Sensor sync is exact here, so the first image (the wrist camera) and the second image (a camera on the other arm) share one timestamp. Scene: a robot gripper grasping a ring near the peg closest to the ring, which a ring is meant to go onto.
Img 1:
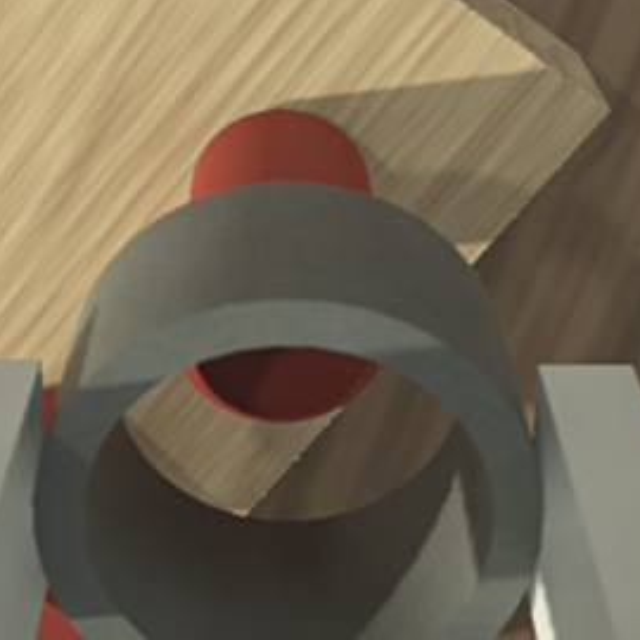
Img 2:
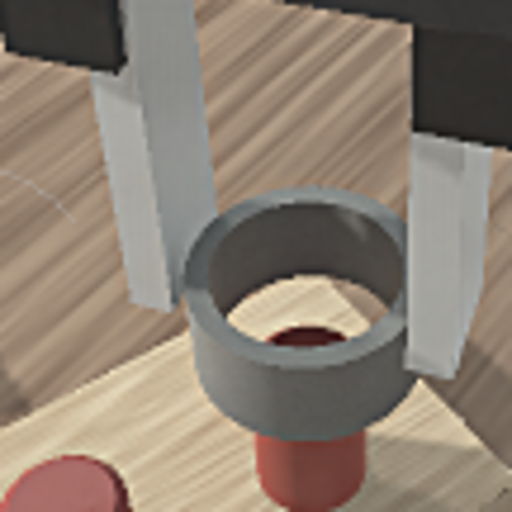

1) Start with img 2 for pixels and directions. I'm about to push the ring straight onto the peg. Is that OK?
Yes. It's lined up and straight, so push it straight on.
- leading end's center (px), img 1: (288,376)
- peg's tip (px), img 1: (280,343)
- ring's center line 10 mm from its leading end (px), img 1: (288,446)
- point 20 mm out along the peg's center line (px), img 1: (279,484)
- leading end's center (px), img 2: (309,345)
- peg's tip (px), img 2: (306,364)
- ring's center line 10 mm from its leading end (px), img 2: (307,307)
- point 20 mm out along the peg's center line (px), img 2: (302,288)
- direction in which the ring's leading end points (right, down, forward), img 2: [0.02, 0.76, 0.65]
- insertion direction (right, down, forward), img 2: [0.01, 0.76, 0.65]
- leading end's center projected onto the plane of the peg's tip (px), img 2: (310,365)
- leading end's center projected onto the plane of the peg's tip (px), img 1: (288,343)
